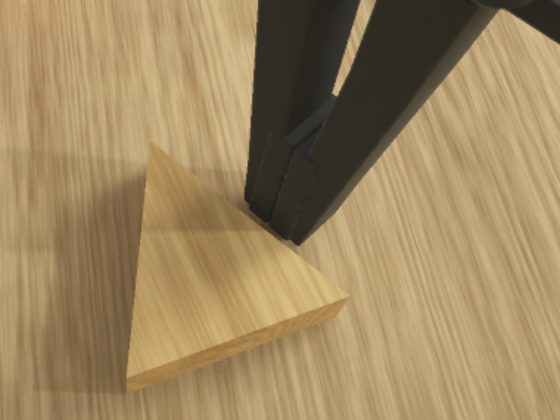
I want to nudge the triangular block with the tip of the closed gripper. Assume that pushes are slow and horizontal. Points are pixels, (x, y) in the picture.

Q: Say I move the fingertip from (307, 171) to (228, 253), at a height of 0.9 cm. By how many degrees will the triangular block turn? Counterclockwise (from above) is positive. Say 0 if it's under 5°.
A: 0
